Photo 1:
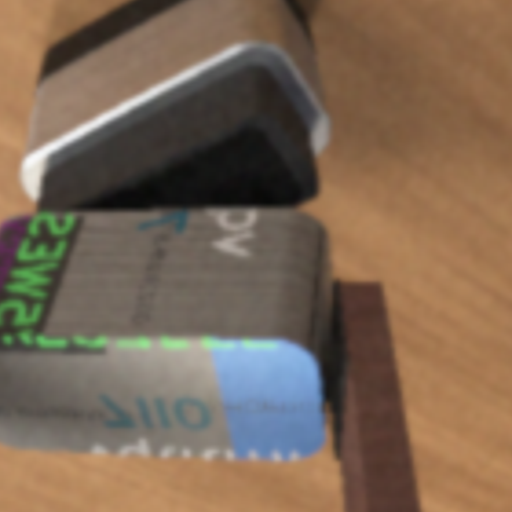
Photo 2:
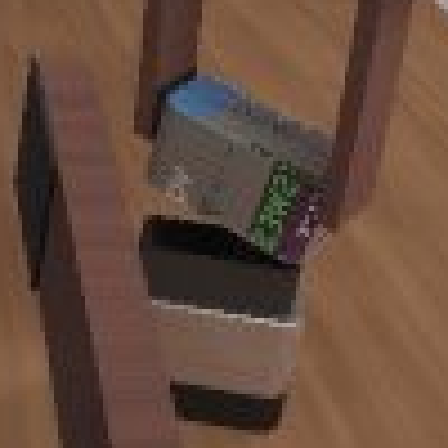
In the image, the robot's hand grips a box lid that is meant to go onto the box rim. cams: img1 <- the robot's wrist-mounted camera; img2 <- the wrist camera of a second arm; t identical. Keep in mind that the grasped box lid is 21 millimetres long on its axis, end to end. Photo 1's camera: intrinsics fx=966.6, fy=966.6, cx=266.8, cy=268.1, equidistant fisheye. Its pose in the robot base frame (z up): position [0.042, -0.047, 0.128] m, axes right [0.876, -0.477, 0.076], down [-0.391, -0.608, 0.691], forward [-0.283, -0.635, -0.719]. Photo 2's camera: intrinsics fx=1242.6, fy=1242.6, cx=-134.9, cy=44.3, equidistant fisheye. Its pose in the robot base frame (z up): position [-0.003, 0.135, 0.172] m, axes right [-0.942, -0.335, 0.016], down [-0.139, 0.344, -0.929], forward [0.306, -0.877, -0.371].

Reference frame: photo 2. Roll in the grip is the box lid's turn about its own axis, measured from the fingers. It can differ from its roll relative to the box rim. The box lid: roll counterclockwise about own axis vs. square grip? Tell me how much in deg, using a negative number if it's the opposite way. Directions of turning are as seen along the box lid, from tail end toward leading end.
7
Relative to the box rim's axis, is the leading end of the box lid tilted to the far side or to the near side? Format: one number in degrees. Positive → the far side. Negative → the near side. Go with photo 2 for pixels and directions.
5
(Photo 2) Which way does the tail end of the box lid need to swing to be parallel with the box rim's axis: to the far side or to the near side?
far side
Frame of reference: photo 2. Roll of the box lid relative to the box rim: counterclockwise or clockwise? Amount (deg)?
22° clockwise
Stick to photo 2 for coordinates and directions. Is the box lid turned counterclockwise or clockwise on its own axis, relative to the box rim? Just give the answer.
clockwise
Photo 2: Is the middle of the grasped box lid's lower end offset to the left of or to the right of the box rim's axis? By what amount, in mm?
2 mm right
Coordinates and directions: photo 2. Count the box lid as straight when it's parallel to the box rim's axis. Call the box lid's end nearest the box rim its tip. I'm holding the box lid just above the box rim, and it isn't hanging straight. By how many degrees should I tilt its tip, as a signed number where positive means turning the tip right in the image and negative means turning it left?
9°
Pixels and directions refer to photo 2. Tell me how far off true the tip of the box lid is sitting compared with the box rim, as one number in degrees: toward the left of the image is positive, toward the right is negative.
9°
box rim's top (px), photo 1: [173, 212]
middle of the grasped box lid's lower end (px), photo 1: [165, 273]
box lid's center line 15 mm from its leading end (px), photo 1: [142, 361]
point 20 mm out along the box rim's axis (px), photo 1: [174, 322]
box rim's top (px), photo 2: [221, 242]
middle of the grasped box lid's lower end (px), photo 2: [236, 204]
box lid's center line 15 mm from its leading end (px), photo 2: [255, 150]
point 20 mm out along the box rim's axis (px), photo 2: [234, 165]
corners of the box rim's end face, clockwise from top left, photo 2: [146, 213], [303, 238], [301, 273], [136, 246]
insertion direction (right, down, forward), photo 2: [-0.02, 0.93, 0.37]
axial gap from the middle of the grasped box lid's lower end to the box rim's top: 10 mm
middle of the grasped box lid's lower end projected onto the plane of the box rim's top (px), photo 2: [230, 241]
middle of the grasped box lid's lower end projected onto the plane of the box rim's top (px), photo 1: [165, 222]
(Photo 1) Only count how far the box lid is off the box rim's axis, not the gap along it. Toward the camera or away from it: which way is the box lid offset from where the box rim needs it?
Away
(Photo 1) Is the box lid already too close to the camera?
No
